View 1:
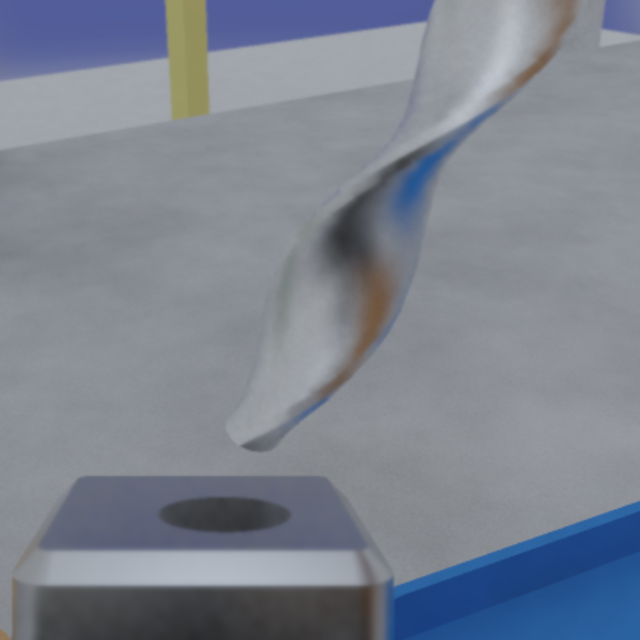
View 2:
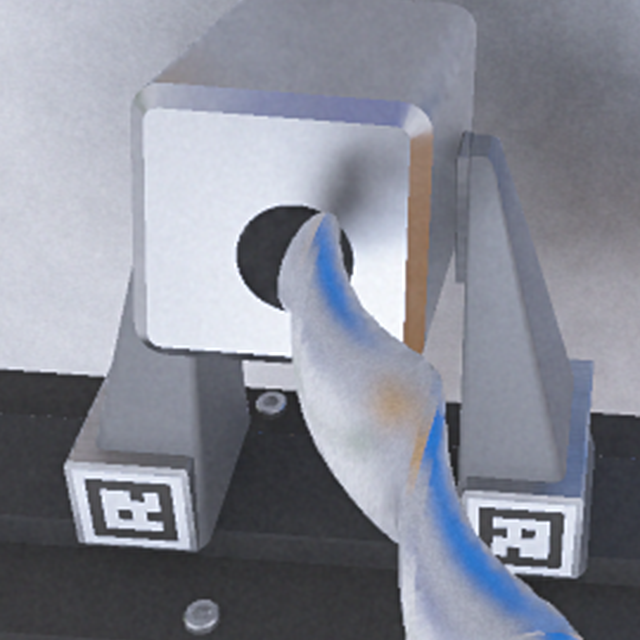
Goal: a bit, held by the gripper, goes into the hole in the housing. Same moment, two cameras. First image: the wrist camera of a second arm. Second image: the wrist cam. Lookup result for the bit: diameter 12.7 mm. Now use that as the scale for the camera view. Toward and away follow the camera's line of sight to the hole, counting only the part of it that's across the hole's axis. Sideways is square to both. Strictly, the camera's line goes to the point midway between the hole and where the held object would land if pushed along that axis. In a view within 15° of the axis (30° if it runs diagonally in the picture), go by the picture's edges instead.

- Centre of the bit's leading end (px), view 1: (254, 429)
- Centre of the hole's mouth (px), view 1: (224, 513)
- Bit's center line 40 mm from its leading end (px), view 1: (465, 74)
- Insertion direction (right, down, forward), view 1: [0.00, 1.00, -0.01]
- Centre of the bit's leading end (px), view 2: (308, 262)
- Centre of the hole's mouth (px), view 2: (294, 259)
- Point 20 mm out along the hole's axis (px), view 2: (246, 346)
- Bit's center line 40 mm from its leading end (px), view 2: (444, 547)
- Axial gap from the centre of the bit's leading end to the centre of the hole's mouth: 7.6 mm
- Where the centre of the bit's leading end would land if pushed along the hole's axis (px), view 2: (324, 232)
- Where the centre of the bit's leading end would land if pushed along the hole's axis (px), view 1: (254, 504)
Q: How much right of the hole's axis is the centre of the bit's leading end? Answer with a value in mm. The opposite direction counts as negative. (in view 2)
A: 1.4
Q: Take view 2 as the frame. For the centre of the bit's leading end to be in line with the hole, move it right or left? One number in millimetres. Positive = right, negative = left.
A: -1.4
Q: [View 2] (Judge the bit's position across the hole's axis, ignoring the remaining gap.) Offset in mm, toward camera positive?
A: 4.4 mm
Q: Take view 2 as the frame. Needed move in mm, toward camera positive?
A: -4.4 mm
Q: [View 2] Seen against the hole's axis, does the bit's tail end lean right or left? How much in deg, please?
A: Right, 31 degrees
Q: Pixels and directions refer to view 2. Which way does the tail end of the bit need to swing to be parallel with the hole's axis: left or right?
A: Left
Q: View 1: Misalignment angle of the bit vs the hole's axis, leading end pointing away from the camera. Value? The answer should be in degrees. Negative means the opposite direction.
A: 13
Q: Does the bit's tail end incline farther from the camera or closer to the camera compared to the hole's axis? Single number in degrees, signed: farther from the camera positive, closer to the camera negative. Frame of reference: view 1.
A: -13
